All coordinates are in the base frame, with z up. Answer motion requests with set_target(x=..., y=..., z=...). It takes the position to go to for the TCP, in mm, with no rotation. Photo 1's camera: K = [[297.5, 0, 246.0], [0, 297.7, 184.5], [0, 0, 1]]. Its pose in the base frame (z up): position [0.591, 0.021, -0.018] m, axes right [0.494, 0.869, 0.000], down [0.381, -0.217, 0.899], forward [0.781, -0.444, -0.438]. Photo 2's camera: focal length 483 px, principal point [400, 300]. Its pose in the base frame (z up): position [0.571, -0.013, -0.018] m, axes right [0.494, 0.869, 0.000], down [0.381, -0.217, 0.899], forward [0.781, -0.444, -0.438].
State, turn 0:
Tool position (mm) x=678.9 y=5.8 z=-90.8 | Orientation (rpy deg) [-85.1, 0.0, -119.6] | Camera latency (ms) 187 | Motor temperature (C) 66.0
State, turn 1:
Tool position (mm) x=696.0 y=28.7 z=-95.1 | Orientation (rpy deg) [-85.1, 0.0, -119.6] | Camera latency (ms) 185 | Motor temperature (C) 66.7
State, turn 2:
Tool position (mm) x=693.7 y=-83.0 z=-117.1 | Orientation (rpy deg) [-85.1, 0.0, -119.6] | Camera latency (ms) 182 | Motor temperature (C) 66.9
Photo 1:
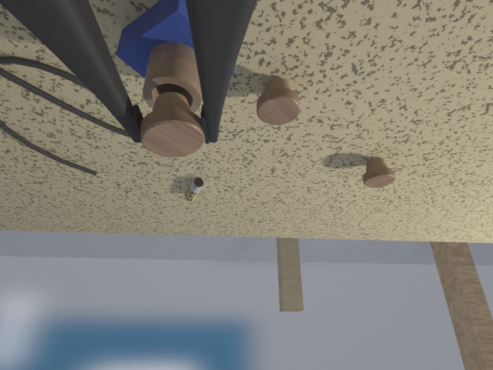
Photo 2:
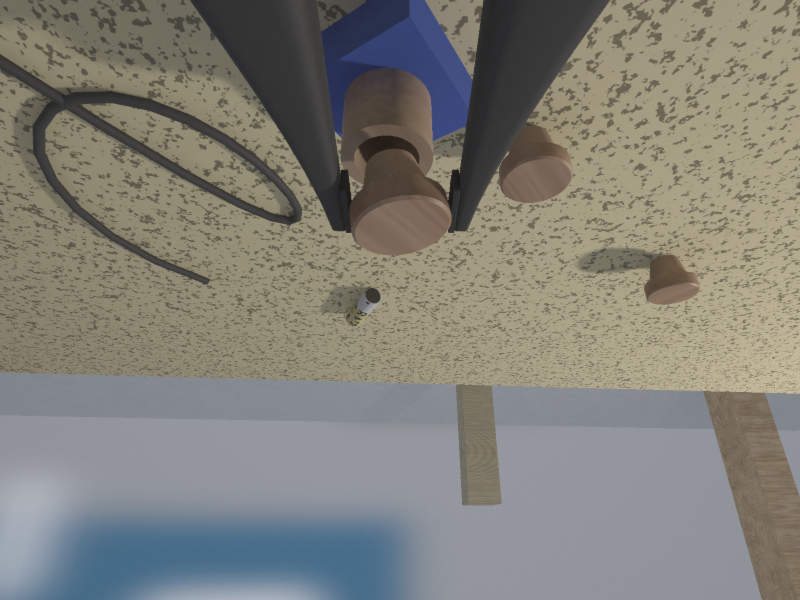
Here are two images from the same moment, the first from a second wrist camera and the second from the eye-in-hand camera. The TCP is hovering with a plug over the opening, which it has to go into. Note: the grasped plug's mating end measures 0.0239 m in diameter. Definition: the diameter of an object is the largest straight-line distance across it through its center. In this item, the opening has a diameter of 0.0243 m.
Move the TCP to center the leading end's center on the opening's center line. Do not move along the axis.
set_target(x=697.4, y=-87.0, z=-117.1)

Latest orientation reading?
[-85.1, 0.0, -119.6]

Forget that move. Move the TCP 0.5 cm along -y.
set_target(x=693.7, y=-88.0, z=-117.1)
